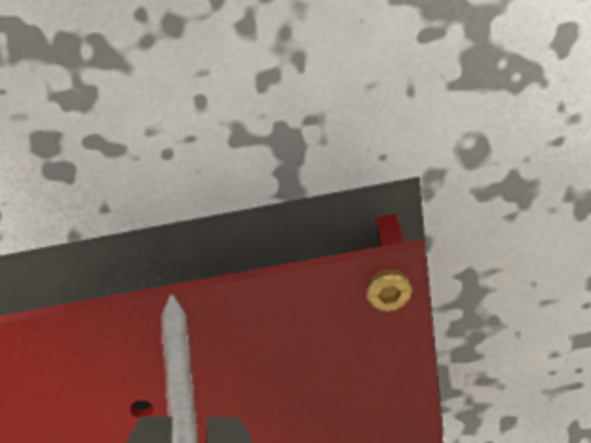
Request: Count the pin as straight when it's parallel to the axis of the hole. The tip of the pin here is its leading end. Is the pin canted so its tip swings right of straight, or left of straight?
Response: Left

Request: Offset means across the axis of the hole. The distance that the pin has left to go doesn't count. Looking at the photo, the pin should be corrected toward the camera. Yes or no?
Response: No

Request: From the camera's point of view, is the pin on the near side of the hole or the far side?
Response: The near side.

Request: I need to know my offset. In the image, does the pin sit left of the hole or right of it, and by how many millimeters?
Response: Right of it, 3.9 mm

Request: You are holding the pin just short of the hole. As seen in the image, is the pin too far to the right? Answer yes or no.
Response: Yes
